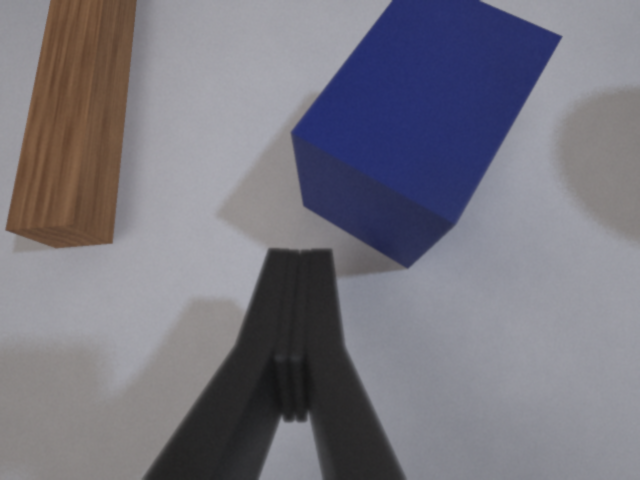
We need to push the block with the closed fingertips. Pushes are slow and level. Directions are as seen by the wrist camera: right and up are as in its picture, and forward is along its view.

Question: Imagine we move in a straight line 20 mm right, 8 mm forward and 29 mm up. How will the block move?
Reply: It slides along with almost no turn.

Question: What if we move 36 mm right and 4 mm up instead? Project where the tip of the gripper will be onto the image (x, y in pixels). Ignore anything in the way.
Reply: [445, 265]

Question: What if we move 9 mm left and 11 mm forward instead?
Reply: [272, 278]

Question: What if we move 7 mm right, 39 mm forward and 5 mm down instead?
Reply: [326, 284]

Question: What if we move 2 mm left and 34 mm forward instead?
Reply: [301, 270]

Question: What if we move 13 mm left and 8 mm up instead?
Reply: [248, 252]

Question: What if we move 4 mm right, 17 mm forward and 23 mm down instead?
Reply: [318, 354]

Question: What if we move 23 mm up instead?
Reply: [301, 191]
